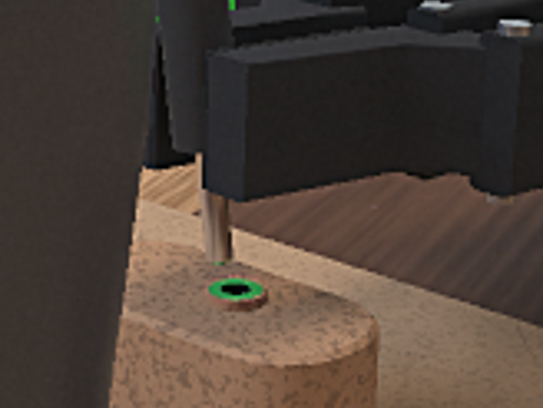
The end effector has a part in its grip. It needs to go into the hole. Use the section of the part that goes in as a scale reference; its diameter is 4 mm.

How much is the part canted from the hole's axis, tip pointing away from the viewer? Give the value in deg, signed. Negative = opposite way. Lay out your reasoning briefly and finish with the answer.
Tip at (219, 261)
30 mm back along its center line: (199, 59)
If it were straight, that would be at (223, 57)
The difference has a component of 1.3 px toward the viewer
At about 1.83 px/mm, that's 1.3 / 1.83 = 0.7 mm
Its rear end leans asin(0.7 / 30) = 1° that way, so its tip points away from the viewer
So: +1
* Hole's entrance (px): (235, 289)
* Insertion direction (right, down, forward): [-0.05, 0.96, 0.29]
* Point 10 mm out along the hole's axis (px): (237, 224)
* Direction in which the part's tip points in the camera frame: [0.06, 0.95, 0.32]
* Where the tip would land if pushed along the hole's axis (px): (219, 294)
